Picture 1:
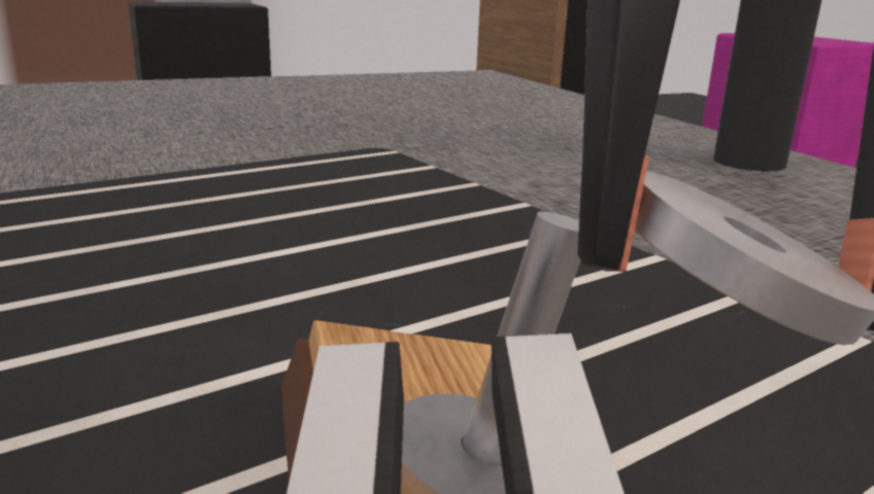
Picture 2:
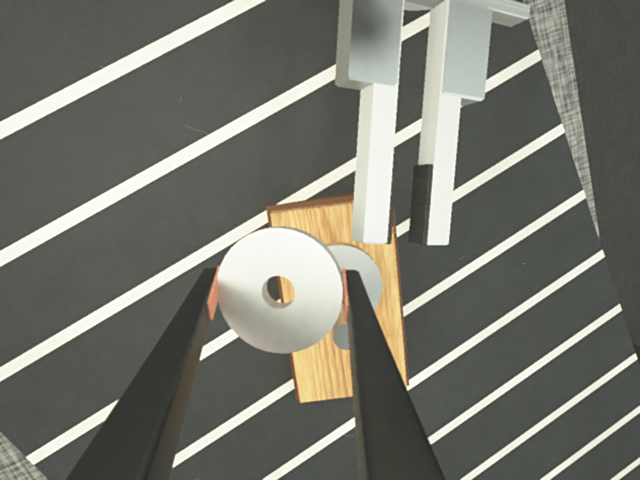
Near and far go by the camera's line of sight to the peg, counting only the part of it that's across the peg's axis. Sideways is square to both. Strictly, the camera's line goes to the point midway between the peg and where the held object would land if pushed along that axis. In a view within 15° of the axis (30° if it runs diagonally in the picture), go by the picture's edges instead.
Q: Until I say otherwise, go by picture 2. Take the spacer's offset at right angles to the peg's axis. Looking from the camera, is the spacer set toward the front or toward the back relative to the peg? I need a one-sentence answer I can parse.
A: It is set toward the front.

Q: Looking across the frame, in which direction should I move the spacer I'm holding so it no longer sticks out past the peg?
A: To the right.

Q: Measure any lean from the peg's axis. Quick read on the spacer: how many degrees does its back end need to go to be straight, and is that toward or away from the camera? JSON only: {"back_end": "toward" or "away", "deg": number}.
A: {"back_end": "away", "deg": 5}

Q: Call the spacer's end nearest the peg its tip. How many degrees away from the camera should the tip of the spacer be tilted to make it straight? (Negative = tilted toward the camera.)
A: -5°

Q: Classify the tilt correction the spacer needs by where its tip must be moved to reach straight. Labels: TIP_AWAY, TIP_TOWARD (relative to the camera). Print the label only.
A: TIP_TOWARD

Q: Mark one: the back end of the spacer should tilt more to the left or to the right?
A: right
